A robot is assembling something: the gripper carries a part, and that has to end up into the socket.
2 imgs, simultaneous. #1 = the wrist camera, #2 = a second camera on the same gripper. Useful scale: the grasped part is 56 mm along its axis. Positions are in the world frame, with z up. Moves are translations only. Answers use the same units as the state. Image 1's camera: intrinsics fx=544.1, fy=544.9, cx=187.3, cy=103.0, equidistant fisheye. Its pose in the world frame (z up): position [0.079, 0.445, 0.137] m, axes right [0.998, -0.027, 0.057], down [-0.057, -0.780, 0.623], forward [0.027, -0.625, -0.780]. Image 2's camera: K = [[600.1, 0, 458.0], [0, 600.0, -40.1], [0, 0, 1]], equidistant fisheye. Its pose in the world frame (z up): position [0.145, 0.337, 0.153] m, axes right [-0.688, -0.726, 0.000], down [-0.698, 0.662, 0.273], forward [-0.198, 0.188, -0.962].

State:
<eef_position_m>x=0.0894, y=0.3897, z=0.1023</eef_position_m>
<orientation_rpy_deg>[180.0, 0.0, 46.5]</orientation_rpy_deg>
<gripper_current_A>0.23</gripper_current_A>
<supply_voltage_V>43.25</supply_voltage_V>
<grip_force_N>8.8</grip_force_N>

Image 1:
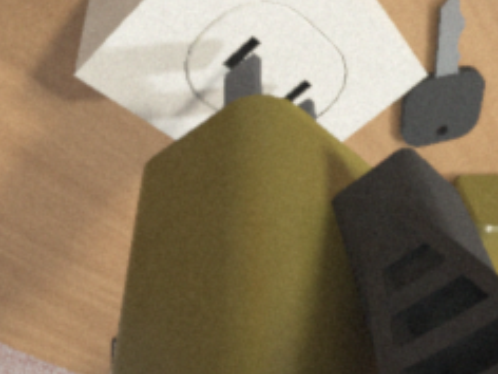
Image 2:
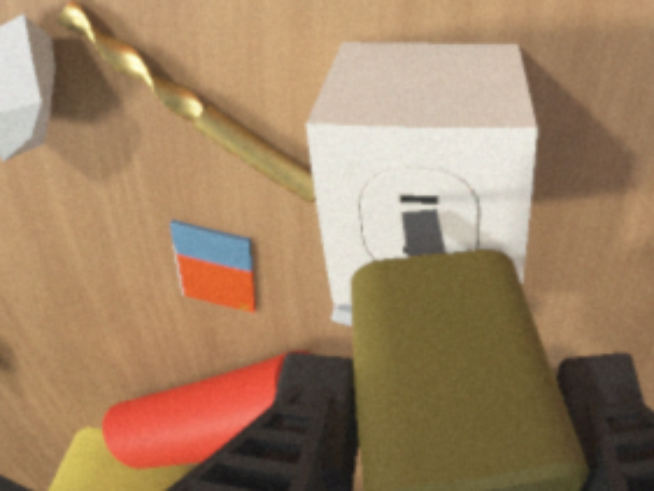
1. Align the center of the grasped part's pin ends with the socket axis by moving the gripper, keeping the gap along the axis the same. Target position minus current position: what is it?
x=0.0002, y=0.0000, z=0.0000
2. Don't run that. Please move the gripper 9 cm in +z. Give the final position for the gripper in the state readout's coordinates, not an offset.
x=0.0894, y=0.3897, z=0.1923
